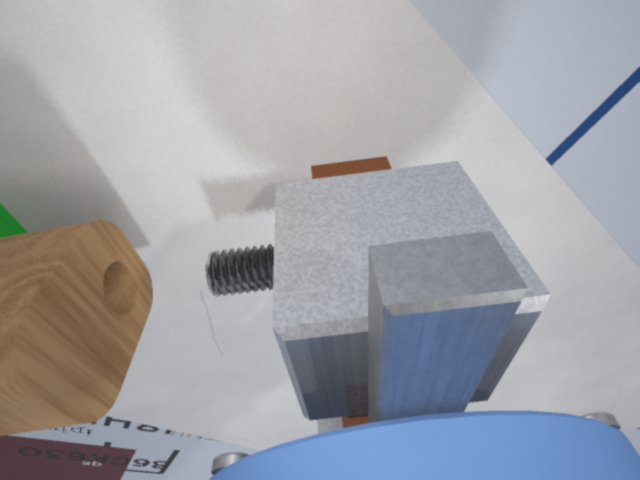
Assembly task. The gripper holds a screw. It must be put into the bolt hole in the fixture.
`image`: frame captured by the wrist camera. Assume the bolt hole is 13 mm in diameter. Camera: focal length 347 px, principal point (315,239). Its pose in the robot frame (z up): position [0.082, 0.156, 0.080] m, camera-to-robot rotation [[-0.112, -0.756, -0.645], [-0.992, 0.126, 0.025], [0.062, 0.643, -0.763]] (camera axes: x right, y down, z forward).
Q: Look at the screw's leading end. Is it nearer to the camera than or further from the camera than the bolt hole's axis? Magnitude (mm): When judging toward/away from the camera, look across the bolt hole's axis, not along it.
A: 4.6 mm further
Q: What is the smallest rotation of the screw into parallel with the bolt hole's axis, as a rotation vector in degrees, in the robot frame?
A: [0, 0, 4]
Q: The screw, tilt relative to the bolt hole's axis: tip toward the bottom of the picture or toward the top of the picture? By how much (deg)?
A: 3° up
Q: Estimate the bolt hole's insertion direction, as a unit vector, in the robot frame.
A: [-0.06, 1.00, 0.00]
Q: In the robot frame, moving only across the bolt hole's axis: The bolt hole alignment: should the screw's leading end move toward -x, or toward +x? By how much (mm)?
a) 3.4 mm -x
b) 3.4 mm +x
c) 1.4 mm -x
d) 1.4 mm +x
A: b
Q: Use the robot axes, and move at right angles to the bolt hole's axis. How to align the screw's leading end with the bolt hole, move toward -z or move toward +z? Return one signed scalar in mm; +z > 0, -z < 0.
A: +3.1
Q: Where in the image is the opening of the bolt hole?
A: (121,287)
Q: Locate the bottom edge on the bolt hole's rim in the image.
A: (125,314)
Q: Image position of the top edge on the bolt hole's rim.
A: (117,261)
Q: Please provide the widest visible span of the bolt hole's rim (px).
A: 54
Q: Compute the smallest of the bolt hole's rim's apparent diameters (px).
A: 34
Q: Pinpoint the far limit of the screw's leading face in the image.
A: (220,272)
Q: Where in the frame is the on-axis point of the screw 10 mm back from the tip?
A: (252,269)
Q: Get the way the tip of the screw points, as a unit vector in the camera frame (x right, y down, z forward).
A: [-0.99, 0.12, 0.02]
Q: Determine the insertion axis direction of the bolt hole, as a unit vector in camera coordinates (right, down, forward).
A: [-0.98, 0.17, 0.06]
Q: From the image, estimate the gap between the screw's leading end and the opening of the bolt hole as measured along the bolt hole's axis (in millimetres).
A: 21.4
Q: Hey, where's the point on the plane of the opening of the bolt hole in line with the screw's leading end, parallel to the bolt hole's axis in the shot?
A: (132,287)
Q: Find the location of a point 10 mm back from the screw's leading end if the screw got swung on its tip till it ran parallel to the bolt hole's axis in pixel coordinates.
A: (251,267)
